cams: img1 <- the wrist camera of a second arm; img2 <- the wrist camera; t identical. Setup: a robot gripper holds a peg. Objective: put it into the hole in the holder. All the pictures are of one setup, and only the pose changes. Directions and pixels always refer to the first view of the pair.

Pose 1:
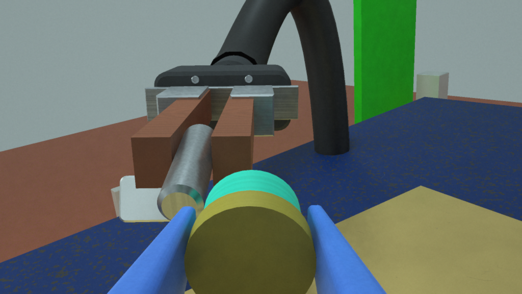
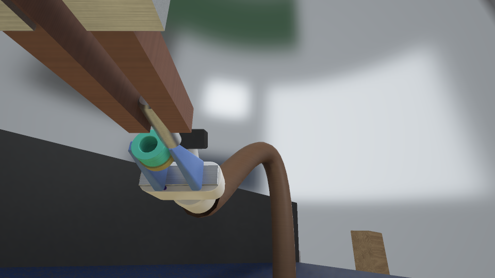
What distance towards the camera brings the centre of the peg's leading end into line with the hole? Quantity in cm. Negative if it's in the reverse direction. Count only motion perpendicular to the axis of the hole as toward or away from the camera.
0.59
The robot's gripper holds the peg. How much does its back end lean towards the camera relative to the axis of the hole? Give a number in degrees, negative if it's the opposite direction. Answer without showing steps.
6.5
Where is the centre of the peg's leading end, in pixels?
(179, 207)
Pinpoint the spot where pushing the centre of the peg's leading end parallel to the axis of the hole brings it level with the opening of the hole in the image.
(175, 217)

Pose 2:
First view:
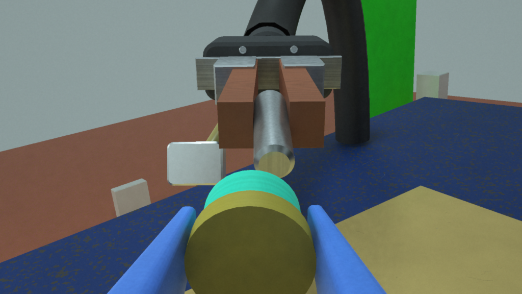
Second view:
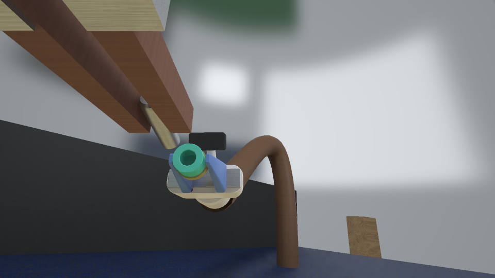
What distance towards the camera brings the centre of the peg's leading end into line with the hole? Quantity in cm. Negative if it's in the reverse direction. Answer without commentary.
-0.44
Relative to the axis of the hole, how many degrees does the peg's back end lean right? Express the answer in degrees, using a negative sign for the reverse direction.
-0.3
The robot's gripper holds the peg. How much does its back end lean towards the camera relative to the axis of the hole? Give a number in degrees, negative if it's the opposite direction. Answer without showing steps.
11.7
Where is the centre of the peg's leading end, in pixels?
(274, 164)
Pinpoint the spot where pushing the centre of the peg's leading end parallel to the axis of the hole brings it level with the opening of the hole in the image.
(277, 199)
